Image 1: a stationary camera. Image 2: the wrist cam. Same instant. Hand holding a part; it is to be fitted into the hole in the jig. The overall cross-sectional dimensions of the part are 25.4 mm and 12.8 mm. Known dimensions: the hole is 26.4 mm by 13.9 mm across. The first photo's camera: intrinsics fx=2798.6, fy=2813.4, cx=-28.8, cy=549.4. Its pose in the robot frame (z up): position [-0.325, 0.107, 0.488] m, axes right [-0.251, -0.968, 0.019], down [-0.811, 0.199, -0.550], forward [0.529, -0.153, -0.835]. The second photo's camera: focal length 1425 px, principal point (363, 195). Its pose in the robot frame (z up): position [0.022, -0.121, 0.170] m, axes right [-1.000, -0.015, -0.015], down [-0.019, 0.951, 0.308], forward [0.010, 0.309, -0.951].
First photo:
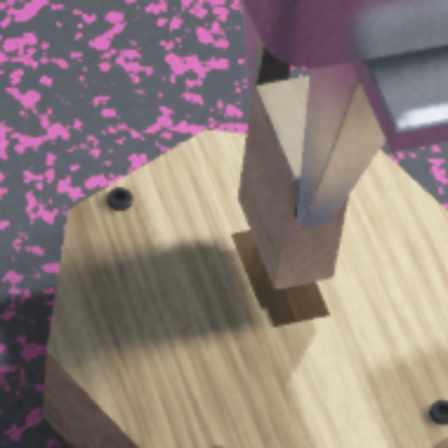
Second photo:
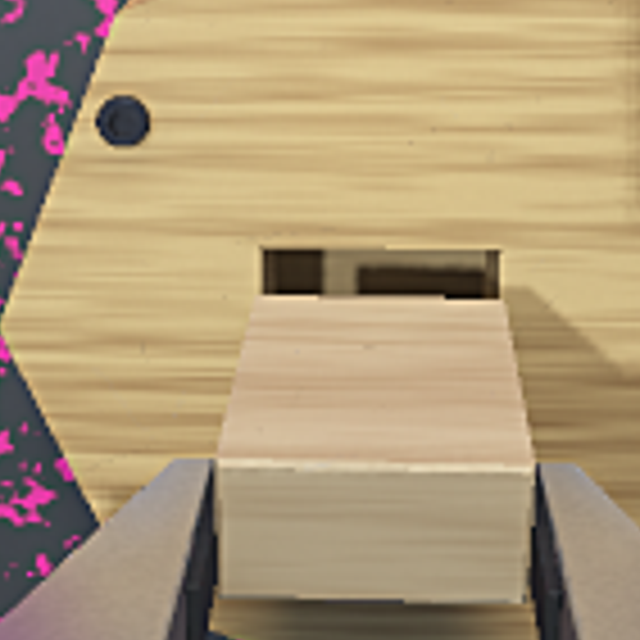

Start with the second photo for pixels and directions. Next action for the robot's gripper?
It's lined up and straight, so push it straight in.
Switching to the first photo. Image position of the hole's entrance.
(280, 274)
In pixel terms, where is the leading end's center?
(284, 239)
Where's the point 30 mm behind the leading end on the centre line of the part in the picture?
(300, 142)
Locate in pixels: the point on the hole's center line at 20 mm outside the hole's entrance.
(290, 213)
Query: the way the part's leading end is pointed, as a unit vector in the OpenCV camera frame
[-0.01, 0.55, 0.83]
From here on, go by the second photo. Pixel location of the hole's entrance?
(379, 307)
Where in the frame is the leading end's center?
(378, 352)
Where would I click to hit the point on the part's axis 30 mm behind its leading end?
(374, 502)
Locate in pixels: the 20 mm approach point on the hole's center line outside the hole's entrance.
(378, 385)
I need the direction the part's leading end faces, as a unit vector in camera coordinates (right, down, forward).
[0.02, -0.31, 0.95]
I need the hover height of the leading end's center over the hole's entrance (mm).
12 mm
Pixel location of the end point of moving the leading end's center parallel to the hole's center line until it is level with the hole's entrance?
(379, 309)
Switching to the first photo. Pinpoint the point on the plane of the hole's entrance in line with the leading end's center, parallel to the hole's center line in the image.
(278, 274)
